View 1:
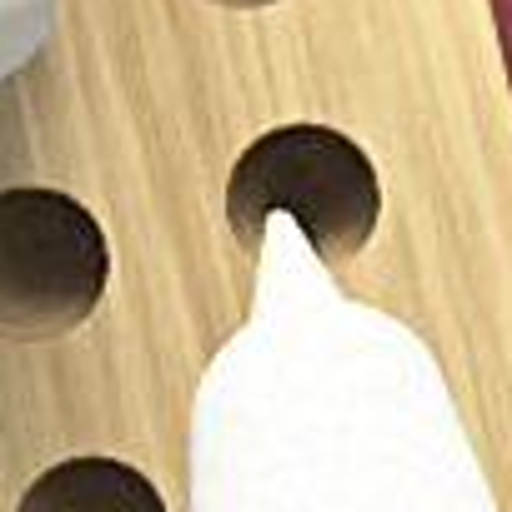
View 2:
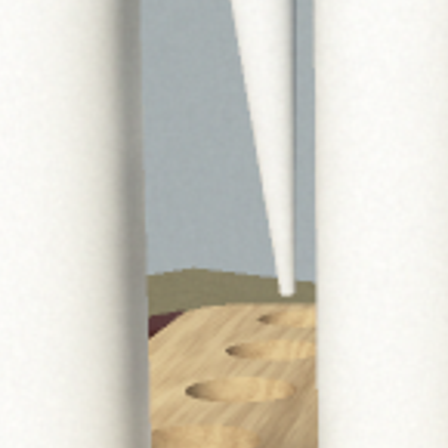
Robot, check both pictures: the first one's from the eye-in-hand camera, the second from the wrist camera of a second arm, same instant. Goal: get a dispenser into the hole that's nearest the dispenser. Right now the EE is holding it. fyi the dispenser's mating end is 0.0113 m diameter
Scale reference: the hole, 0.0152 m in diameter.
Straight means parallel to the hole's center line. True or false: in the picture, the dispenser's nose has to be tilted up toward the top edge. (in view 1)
False
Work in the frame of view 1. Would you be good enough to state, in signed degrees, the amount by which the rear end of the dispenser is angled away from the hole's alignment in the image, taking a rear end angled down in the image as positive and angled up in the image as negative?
+3°
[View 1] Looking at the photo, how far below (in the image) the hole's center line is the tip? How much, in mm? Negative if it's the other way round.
+0.7
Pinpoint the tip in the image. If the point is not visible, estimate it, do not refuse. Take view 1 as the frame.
(279, 224)
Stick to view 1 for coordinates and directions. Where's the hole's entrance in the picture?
(303, 199)
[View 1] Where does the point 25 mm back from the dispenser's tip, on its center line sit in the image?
(295, 301)
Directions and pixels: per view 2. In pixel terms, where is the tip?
(288, 294)
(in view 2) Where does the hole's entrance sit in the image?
(275, 350)
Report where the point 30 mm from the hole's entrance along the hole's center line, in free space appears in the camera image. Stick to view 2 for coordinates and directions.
(272, 153)
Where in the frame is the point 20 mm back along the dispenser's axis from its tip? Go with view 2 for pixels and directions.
(277, 162)
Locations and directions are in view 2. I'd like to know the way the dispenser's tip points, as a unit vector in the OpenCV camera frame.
[0.08, 1.00, 0.05]
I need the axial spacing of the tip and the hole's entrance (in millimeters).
8.6
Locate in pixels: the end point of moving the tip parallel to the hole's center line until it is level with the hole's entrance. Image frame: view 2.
(288, 350)
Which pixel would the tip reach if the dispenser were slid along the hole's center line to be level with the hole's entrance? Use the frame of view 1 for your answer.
(283, 206)
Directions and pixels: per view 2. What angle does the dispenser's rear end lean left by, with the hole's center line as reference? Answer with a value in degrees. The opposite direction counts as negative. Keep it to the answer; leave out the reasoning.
+4
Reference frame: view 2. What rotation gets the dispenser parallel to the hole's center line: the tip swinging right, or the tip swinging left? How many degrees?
4 deg left
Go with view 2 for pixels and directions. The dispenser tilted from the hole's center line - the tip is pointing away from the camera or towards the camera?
Towards
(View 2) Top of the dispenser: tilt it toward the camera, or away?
Toward
